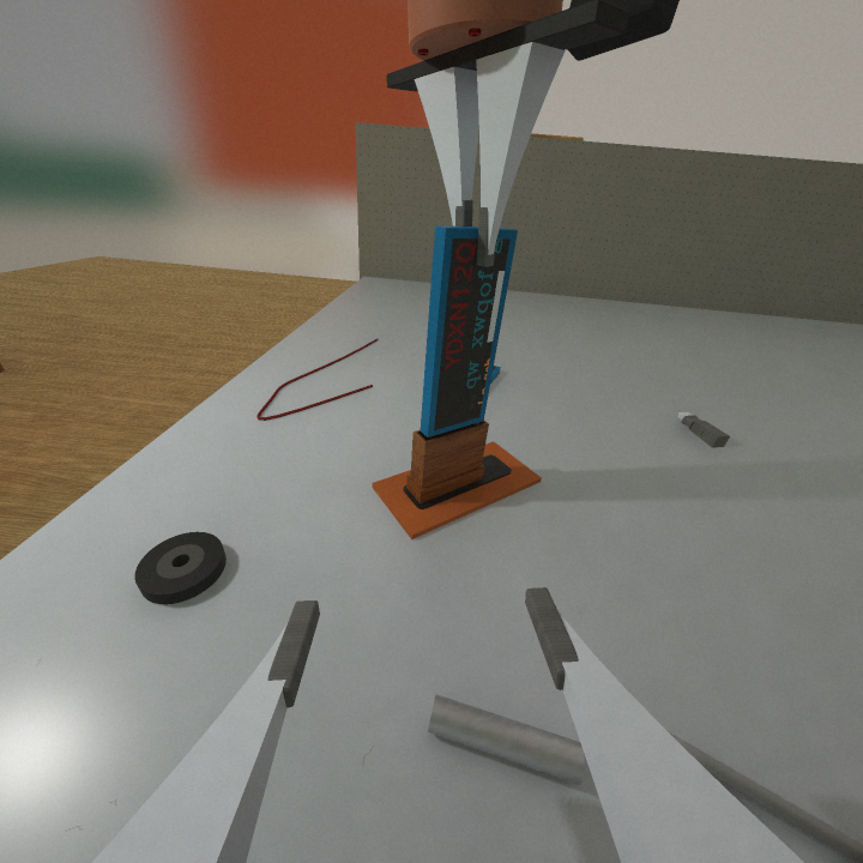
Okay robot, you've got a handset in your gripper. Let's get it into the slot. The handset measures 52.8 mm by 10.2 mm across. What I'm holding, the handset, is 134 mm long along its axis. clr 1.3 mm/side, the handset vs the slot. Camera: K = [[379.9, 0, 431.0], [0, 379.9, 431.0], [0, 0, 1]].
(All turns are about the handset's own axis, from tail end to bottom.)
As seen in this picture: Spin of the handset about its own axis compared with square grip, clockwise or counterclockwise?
Clockwise

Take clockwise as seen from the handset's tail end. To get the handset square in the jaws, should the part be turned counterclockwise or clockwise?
Counterclockwise

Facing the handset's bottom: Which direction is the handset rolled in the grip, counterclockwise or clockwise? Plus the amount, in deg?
Counterclockwise, 6°

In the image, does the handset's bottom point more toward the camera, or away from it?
Away
